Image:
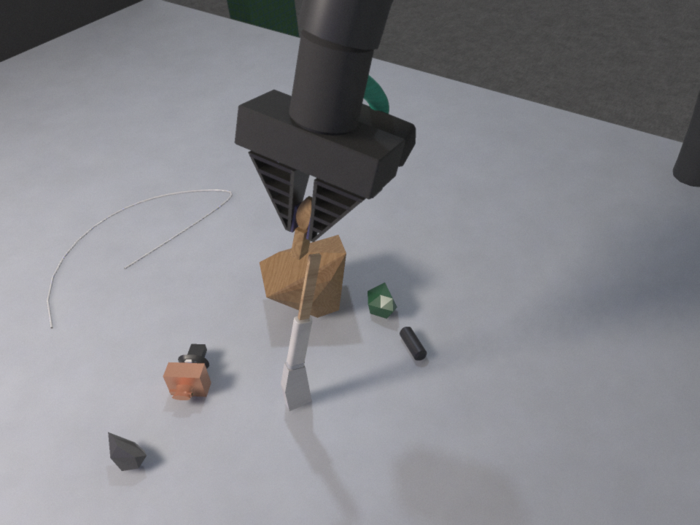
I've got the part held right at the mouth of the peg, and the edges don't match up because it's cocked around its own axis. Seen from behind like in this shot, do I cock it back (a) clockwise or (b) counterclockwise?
a
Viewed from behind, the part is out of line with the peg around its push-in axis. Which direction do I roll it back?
Clockwise
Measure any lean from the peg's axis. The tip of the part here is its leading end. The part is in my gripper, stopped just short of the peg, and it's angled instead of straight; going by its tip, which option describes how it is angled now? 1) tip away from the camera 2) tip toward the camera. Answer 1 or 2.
2
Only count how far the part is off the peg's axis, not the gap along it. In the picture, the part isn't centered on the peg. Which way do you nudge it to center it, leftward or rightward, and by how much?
Rightward, 11 mm
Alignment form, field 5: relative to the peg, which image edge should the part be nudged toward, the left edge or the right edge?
Right edge
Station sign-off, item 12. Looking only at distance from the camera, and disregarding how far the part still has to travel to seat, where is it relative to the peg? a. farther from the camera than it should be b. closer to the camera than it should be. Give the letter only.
b
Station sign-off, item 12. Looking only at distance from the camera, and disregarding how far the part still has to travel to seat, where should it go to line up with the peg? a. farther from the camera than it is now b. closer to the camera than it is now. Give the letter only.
a
